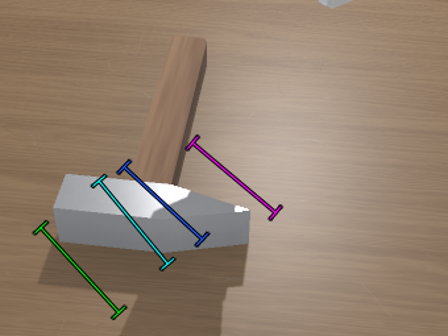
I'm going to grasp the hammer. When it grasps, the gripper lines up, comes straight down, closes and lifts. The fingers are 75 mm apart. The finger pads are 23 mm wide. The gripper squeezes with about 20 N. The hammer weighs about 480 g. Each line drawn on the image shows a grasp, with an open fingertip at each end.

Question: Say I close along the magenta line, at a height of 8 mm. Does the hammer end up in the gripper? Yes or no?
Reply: No
